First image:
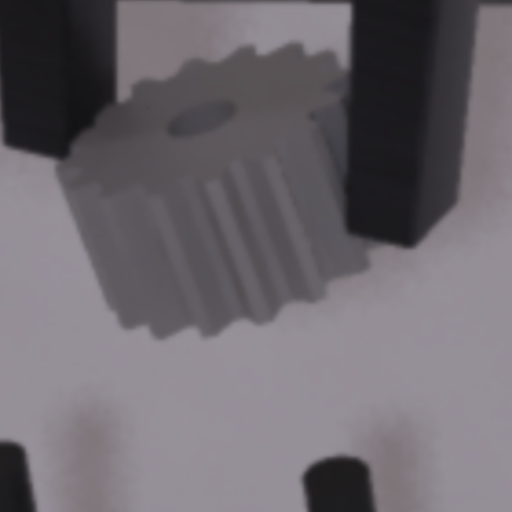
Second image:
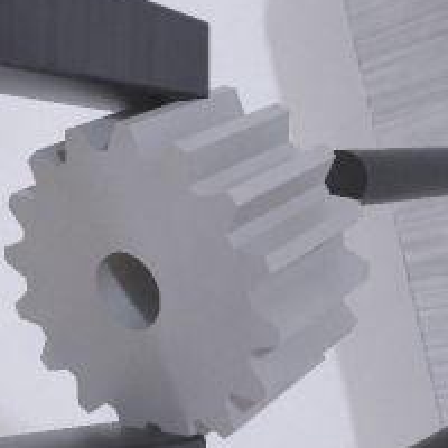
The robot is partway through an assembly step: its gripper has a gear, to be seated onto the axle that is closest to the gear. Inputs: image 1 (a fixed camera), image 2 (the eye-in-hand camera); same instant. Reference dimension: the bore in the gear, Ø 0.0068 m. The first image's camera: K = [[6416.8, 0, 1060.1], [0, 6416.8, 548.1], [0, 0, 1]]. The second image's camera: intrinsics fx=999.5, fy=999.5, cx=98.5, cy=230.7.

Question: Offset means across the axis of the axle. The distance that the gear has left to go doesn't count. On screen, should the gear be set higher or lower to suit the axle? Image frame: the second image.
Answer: higher
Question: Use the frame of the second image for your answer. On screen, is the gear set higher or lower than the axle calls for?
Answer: lower
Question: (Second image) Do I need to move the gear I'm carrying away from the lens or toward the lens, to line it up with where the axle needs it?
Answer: I need to move it away from the lens.
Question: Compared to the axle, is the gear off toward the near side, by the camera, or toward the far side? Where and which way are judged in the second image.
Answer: Toward the near side, 0.8 mm.
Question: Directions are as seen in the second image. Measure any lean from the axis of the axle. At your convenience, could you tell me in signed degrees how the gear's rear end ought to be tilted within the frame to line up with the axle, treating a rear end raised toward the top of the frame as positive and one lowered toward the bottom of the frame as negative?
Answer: +13°
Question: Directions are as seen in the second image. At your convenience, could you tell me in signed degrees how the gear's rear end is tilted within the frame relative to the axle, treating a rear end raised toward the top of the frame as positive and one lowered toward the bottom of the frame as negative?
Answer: -13°
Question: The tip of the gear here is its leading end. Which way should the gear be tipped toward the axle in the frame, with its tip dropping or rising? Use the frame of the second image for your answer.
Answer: dropping
